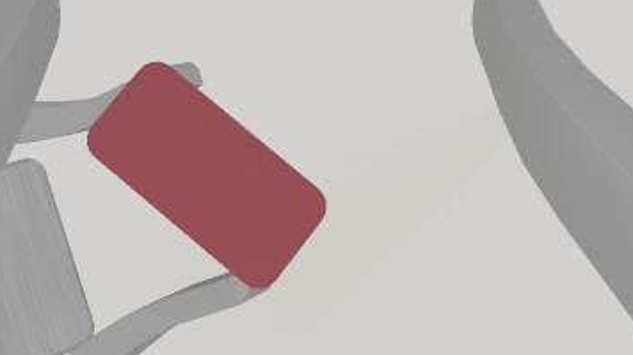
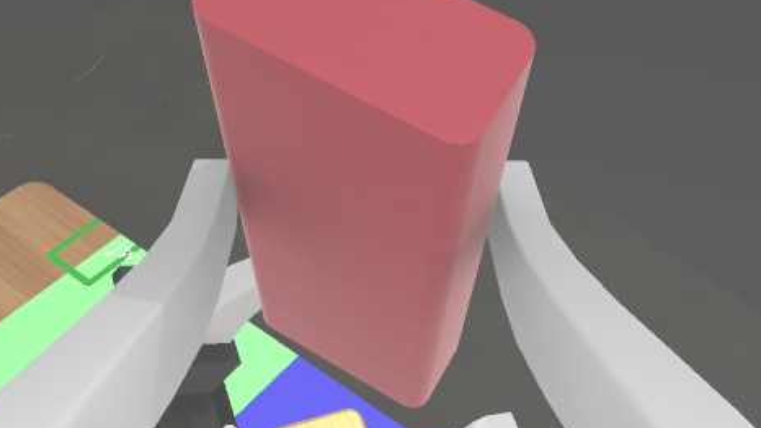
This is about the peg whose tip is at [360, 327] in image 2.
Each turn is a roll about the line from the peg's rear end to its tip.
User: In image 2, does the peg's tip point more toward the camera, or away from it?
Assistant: Away

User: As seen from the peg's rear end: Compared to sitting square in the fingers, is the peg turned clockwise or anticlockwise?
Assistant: Clockwise
